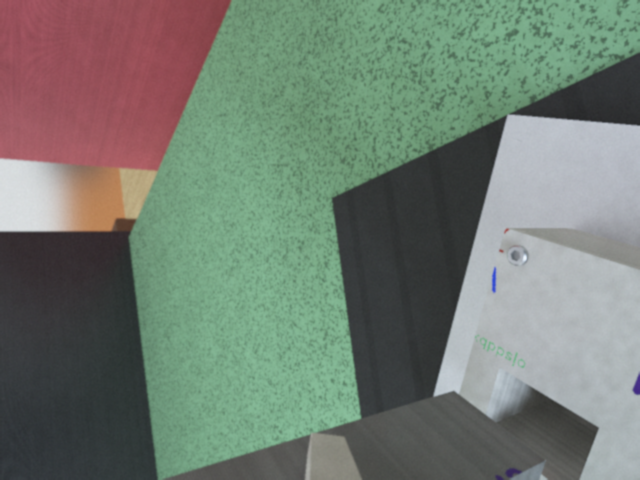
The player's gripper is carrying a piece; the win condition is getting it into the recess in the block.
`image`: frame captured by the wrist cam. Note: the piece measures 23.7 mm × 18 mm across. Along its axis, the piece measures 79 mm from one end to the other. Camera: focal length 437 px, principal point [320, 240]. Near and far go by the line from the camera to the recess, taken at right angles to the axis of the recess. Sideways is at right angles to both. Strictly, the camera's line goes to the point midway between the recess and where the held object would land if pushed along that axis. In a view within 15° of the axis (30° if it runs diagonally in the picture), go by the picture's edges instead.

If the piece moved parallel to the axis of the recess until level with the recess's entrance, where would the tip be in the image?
[524, 436]

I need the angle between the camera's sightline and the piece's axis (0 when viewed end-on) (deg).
44

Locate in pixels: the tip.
[486, 455]

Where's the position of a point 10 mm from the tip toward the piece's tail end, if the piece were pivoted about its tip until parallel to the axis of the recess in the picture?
[457, 469]

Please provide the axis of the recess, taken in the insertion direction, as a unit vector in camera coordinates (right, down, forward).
[0.82, -0.01, 0.58]

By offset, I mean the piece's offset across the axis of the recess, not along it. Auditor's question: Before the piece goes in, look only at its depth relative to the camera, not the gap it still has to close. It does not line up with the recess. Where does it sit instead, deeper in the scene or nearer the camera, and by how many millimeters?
Deeper in the scene, 3.5 mm

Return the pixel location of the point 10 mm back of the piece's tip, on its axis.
[455, 468]

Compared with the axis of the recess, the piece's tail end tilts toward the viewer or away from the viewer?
Away

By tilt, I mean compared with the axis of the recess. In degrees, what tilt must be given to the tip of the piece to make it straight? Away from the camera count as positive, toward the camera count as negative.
+2°

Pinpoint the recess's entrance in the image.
[533, 428]
